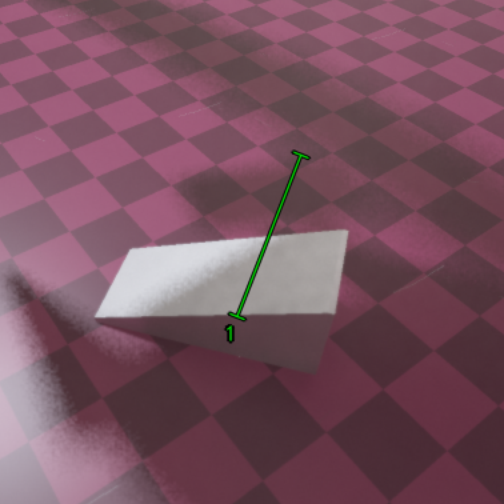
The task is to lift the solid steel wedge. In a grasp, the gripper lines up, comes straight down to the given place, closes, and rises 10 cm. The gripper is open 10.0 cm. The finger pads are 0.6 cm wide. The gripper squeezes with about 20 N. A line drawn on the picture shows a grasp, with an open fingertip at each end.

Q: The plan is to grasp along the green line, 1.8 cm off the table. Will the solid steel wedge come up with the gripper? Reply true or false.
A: false
